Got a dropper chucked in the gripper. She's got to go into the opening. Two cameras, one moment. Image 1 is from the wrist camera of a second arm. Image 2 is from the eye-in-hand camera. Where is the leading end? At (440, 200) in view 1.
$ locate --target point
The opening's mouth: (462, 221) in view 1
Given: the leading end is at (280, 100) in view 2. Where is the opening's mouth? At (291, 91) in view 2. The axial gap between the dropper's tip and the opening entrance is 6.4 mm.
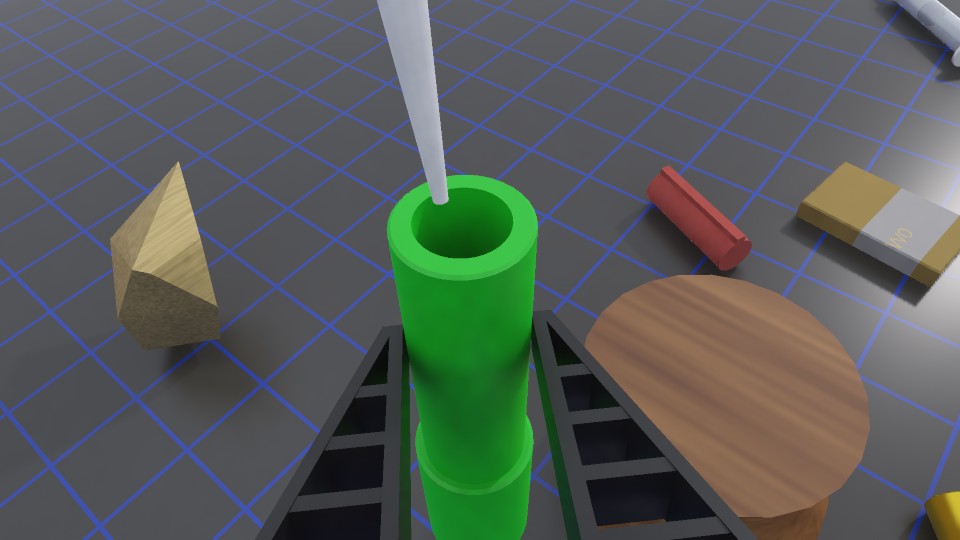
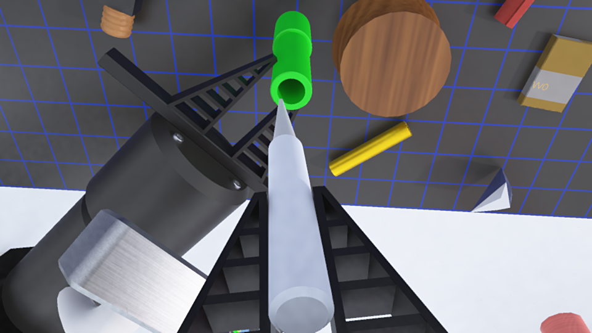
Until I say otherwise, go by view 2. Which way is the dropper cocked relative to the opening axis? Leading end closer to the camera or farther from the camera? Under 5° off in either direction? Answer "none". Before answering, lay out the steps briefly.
If it were straight, the dropper would be seen about 27° from end-on
It's seen about 16° from end-on
Its rear end leans 27 - 16 = 11° closer to the camera, so its leading end points farther from the camera
Final answer: Farther

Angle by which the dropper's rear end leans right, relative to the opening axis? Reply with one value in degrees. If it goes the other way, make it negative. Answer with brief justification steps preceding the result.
Leading end at (280, 100)
50 mm back along its center line: (285, 150)
If it were straight, that would be at (275, 178)
The difference has a component of 9.0 px right
At about 3.49 px/mm, that's 9.0 / 3.49 = 2.6 mm
Its rear end leans asin(2.6 / 50) = 3° that way, so its leading end points left
Final answer: 3

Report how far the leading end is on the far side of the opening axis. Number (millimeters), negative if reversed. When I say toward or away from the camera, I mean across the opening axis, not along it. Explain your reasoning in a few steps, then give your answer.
View 2: leading end at (280, 100), opening at (291, 91)
View 1: leading end at (440, 200), opening at (462, 221)
Let g be the gap along the axis, d the offset away from view 2's camera, and s the offset to the right in view 2
s ≈ -3.9 mm
In view 2 it looks 3.6 mm out along the axis: 0.43 g + 0.9 d + 0.03 s = 3.6
In view 1 it looks 2.2 mm out along the axis: 0.72 g - 0.48 d + 0.5 s = 2.2
Solving: g = 6.5 mm, d = 1.0 mm
Final answer: 1.0
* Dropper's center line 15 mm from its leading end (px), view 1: (412, 54)
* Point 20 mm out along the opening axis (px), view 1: (452, 58)
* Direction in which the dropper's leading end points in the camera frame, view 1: [0.12, 0.77, 0.62]
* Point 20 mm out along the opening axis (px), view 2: (290, 115)
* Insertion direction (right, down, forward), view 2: [0.00, -0.58, 0.81]
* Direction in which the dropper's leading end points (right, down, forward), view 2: [-0.06, -0.43, 0.90]
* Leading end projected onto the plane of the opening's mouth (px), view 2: (281, 93)
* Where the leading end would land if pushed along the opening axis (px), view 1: (444, 244)

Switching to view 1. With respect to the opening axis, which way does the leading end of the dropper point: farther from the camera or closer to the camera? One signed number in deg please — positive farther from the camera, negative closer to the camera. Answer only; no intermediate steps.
-10

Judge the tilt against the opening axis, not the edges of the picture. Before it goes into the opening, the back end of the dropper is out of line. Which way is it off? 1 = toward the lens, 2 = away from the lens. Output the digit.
2
